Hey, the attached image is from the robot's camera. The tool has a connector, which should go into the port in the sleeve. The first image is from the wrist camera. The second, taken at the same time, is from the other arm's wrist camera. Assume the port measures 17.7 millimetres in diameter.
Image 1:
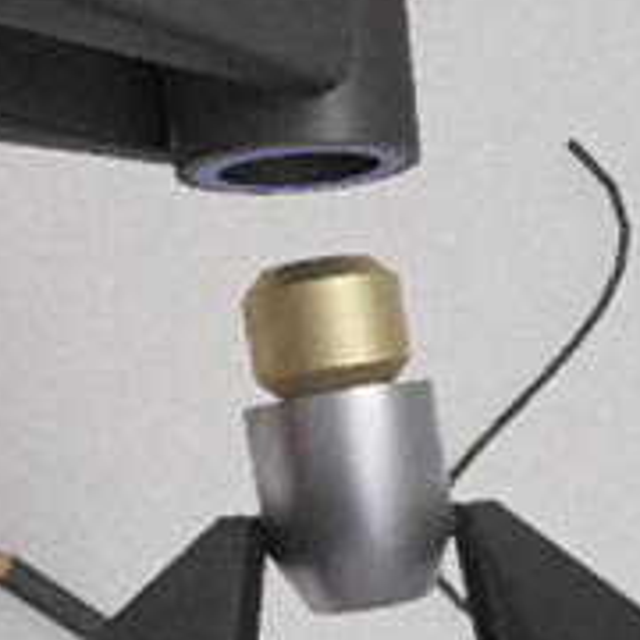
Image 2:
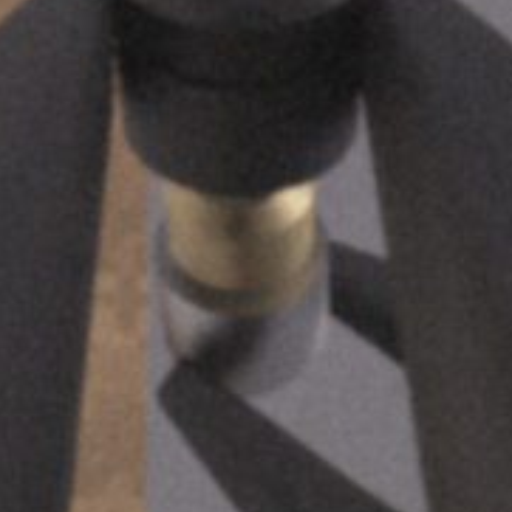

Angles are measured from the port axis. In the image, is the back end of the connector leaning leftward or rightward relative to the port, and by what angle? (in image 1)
Rightward, 4°

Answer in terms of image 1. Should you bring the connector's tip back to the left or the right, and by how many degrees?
The right, 4°

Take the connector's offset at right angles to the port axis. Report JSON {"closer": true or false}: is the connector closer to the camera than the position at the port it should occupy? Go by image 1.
{"closer": false}

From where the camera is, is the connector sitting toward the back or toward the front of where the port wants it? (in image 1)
back

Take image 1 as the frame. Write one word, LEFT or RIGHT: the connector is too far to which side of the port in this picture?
RIGHT
